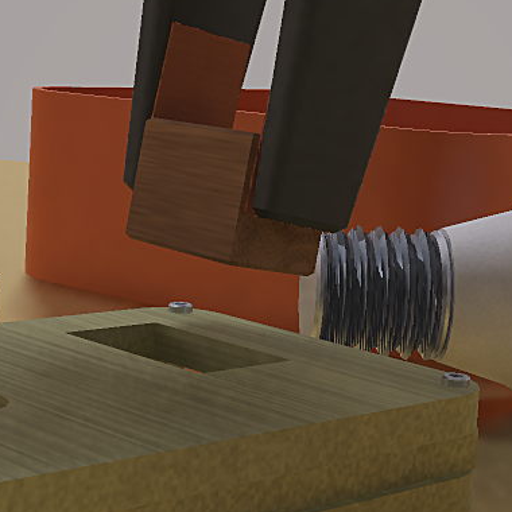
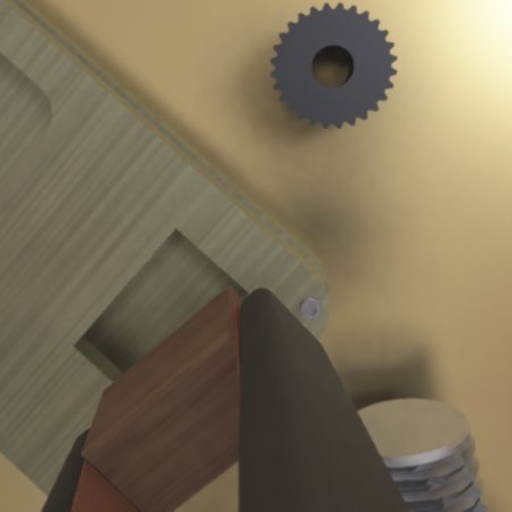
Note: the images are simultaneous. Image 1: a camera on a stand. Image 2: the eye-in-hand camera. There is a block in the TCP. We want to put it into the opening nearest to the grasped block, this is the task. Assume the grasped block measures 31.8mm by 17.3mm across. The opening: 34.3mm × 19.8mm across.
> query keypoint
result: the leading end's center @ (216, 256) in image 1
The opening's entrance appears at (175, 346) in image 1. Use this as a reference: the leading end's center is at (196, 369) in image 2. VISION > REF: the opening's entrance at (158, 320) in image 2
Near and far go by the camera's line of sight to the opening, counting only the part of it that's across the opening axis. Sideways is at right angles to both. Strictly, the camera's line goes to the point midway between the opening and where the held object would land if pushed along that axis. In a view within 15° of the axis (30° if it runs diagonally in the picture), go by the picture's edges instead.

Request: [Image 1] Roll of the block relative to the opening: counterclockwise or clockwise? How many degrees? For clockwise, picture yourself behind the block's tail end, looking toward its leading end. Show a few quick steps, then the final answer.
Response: Across its leading end, its midline runs from (177, 251) to (253, 262)
Matched to the opening, that would run from (181, 252) to (249, 261)
So it's rolled about 7° clockwise
=> 7° clockwise
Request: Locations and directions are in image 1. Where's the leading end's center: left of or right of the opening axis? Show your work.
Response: Leading end at (216, 256), opening at (175, 346)
Gap along the axis ≈ 13.7 mm
Pushed straight in, it lands at (211, 336)
Its miss has a component of 35.4 px right
Scale that way ≈ 6.02 px/mm
Offset = 35.4 / 6.02 = 5.9 mm
=> right
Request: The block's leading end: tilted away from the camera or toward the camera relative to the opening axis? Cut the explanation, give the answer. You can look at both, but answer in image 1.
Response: toward
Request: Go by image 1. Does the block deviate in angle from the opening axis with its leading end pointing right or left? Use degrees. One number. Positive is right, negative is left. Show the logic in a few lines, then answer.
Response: Leading end at (216, 256)
20 mm back along its center line: (238, 140)
If it were straight, that would be at (222, 138)
The difference has a component of 15.4 px right
At about 5.97 px/mm, that's 15.4 / 5.97 = 2.6 mm
Its tail end leans asin(2.6 / 20) = 7° that way, so its leading end points left
=> -7
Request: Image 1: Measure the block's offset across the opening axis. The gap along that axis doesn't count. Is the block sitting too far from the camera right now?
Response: Yes
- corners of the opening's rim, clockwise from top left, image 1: (63, 332), (155, 322), (292, 360), (198, 373)
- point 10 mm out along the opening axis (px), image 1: (178, 285)
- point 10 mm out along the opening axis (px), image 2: (147, 336)
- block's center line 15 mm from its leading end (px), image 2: (191, 414)
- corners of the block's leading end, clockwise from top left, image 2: (109, 388), (228, 289), (286, 349), (166, 445)
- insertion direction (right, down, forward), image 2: [0.16, -0.10, 0.98]
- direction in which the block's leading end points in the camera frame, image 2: [0.05, -0.22, 0.97]
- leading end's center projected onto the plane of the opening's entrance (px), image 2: (207, 344)
